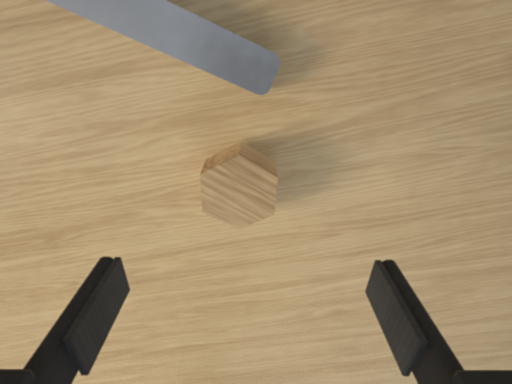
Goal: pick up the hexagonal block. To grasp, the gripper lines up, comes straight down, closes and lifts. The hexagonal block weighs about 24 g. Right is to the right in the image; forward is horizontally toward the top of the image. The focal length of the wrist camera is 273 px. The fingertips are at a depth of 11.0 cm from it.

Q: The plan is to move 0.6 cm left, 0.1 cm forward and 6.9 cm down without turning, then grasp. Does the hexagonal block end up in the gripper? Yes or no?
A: Yes

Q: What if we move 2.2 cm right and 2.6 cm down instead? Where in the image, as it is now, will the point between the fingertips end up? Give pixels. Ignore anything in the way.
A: (293, 233)

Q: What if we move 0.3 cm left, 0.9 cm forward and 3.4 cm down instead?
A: (243, 210)
